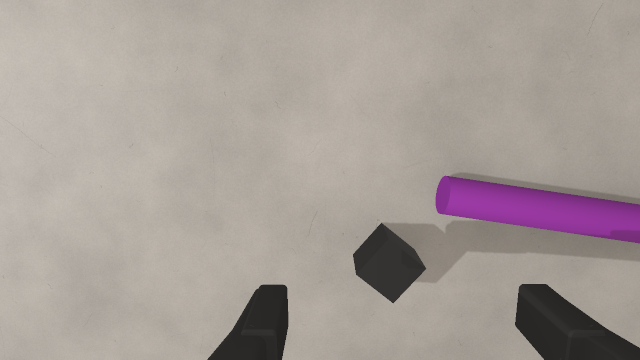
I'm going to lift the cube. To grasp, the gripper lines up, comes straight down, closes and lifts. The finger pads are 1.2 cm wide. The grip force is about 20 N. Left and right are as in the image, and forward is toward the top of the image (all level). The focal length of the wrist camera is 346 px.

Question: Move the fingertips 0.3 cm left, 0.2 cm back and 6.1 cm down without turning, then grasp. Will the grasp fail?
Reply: Yes.

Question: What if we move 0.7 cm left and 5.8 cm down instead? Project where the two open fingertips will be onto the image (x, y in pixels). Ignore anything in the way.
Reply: (288, 239) and (438, 238)

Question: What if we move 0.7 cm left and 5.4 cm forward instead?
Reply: (261, 140) and (513, 136)
